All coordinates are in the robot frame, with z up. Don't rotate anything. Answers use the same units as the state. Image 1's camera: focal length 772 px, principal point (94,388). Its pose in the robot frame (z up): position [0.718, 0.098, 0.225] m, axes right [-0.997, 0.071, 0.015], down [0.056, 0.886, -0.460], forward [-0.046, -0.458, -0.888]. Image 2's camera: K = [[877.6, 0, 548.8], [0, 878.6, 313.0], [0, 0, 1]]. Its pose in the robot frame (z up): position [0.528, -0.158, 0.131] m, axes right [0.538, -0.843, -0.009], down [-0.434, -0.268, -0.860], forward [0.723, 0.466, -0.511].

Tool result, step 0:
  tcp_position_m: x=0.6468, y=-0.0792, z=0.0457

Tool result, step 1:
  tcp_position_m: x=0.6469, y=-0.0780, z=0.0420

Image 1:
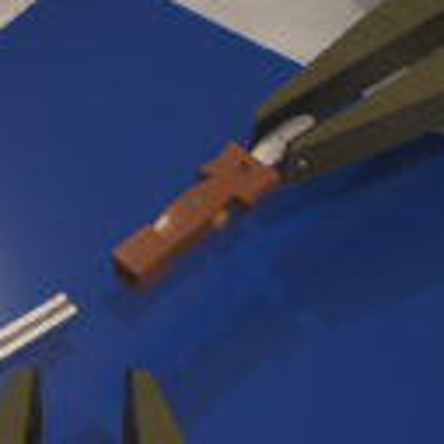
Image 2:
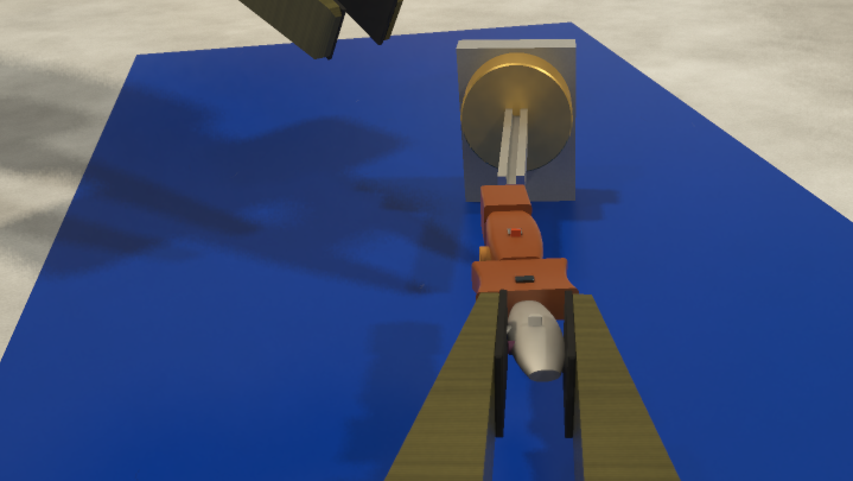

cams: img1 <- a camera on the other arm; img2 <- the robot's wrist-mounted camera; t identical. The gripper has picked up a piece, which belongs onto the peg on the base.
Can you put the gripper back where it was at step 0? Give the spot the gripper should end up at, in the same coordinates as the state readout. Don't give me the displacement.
x=0.6468, y=-0.0792, z=0.0457
